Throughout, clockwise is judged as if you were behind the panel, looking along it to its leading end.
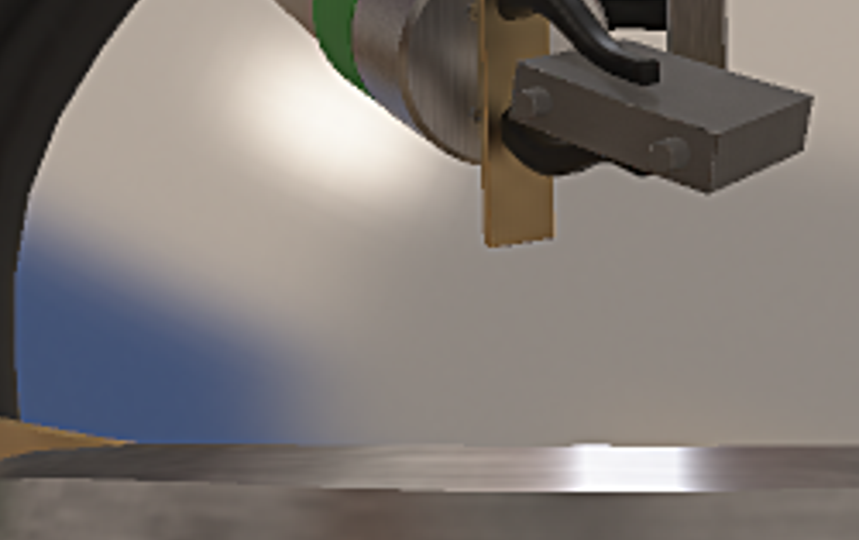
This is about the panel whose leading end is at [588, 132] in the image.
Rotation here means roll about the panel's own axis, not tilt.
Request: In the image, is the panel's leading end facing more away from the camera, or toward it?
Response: Toward
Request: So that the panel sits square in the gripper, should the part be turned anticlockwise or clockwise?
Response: Clockwise
